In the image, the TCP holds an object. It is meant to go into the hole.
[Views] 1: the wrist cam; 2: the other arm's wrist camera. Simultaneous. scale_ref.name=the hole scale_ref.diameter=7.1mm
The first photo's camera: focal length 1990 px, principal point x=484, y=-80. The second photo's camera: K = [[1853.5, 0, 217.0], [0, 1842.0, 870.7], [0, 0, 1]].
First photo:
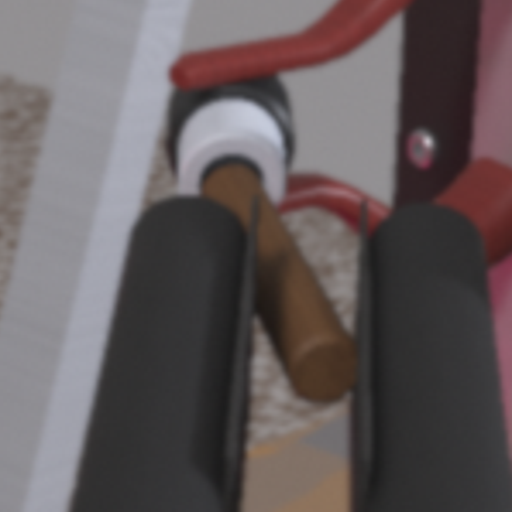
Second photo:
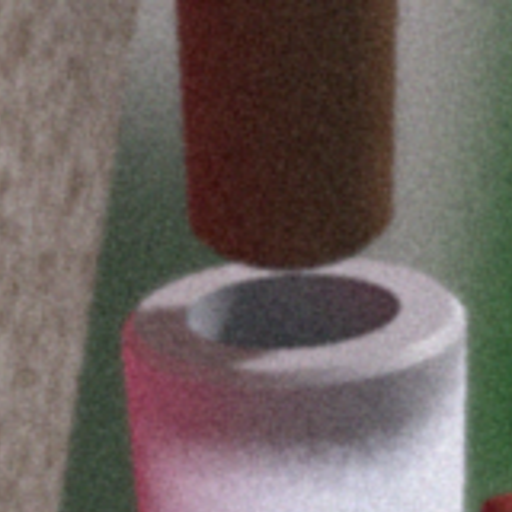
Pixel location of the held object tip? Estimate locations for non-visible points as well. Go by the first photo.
x=231, y=193
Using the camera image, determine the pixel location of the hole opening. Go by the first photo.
x=232, y=184
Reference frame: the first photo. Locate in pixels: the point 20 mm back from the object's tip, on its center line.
x=270, y=267
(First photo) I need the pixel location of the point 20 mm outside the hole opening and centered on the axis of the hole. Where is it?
x=235, y=259
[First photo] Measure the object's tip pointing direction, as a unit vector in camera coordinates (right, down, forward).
[-0.31, -0.22, 0.93]
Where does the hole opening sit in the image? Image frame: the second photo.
x=292, y=309
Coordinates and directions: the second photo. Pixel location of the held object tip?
x=290, y=230
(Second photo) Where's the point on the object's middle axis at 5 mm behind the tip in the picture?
x=287, y=73
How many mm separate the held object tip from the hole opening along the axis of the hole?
3 mm
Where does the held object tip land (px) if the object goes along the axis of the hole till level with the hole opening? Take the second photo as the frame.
x=293, y=308
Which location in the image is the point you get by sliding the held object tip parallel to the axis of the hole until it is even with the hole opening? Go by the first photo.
x=230, y=184
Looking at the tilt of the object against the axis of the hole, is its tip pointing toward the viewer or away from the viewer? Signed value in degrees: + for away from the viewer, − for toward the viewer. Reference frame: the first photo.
0
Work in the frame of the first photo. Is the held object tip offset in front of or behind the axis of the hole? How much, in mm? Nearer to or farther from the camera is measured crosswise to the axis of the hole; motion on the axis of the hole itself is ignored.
0 mm
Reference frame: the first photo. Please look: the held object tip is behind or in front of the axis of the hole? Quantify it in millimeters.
0 mm
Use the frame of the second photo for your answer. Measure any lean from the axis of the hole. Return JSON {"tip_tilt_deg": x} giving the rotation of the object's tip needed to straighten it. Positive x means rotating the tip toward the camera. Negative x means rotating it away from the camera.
{"tip_tilt_deg": 10}
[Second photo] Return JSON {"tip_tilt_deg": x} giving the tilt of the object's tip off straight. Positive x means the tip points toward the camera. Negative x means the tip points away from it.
{"tip_tilt_deg": -10}
